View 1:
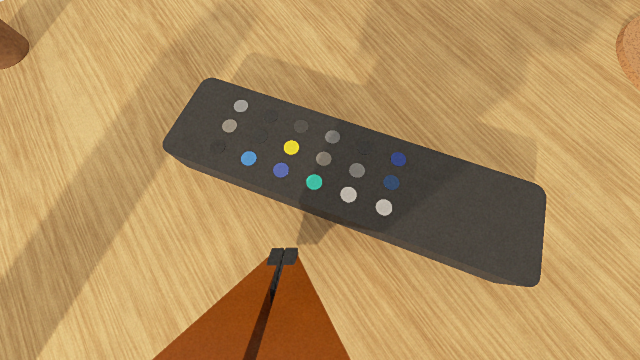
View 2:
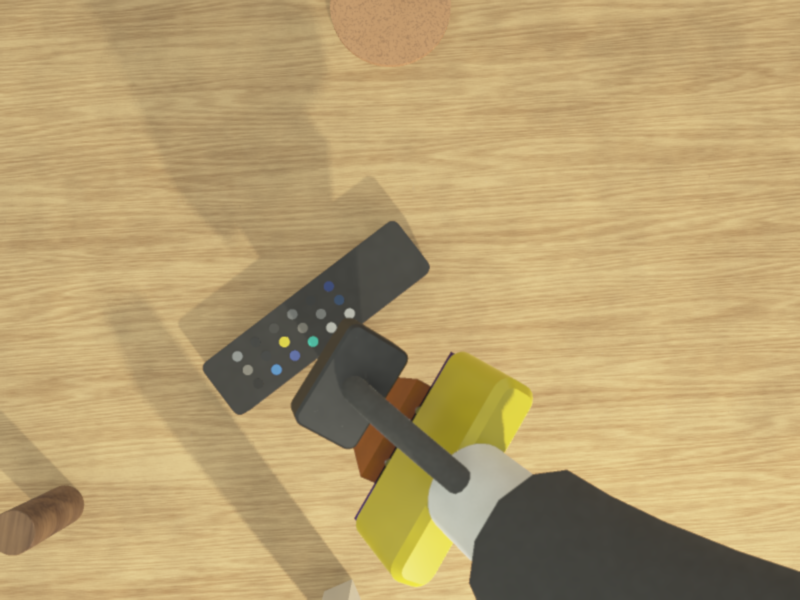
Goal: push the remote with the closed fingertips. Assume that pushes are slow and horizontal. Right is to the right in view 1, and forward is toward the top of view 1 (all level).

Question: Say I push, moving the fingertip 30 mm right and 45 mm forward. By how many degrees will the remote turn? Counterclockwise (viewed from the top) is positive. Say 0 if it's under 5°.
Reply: 0
